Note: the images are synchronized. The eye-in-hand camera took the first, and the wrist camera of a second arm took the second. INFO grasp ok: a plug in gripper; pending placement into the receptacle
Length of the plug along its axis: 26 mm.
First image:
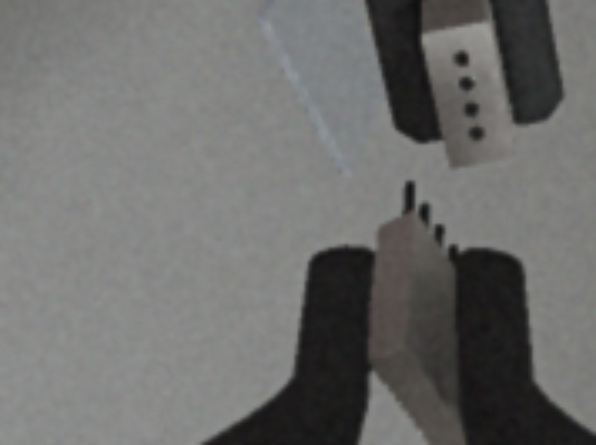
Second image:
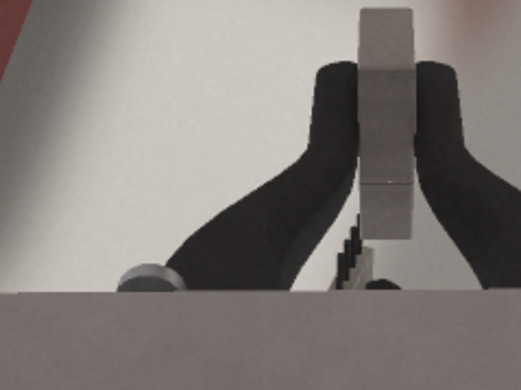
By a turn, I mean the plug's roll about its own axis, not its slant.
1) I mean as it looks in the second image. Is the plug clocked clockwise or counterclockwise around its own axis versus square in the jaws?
clockwise
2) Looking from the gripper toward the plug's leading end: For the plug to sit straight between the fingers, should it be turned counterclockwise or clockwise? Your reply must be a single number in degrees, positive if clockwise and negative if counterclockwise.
31
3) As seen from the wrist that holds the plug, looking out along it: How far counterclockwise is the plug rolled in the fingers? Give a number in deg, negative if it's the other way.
31
